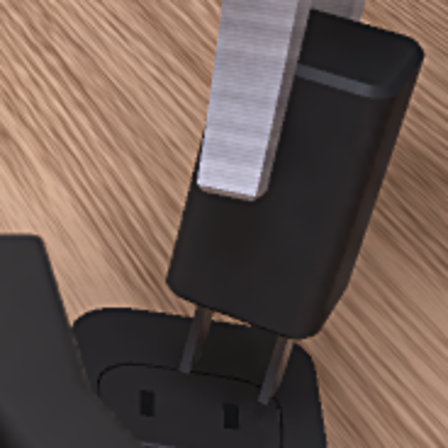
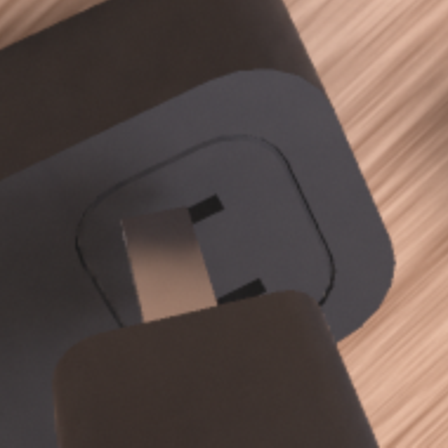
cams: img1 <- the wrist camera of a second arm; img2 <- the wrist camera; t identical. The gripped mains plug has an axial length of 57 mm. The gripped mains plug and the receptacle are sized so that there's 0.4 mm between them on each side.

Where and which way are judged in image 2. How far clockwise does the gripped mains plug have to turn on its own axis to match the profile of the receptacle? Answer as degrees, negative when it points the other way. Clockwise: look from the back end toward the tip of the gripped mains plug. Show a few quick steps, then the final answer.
Across its tip, its midline runs from x=124, y=277 to x=188, y=263
Matched to the receptacle, that would run from x=127, y=286 to x=186, y=254
So it's rolled about 20° clockwise
Answer: -20
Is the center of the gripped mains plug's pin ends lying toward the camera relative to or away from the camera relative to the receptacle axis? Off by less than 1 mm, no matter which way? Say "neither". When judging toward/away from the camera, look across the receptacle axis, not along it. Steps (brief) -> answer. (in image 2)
Image 2: tip at x=156, y=270, receptacle at x=211, y=259
Image 1: tip at x=228, y=379, receptacle at x=189, y=409
Let g be the gap along the axis, d the offset away from image 2's camera, and s the offset to the right in image 2
s ≈ -5.5 mm
In image 2 it looks -0.7 mm out along the axis: 0.7 g + 0.71 d + 0.02 s = -0.7
In image 1 it looks 4.8 mm across the axis (right is positive): -1.0 d - 0.08 s = 4.8
Solving: g = 3.6 mm, d = -4.4 mm
Answer: Toward
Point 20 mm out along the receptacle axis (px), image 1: x=214, y=298
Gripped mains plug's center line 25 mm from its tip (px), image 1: x=269, y=242
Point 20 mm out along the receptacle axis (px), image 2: x=254, y=428
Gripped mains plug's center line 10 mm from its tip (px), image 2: x=176, y=348
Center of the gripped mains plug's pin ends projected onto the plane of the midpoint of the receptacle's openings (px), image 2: x=151, y=243
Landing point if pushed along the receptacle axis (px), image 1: x=224, y=399
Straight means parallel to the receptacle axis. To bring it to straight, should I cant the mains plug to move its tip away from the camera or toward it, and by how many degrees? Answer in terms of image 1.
Tip toward the camera, 2°
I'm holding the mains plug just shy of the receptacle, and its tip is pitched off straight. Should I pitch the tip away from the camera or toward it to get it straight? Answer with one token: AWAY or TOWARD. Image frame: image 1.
TOWARD
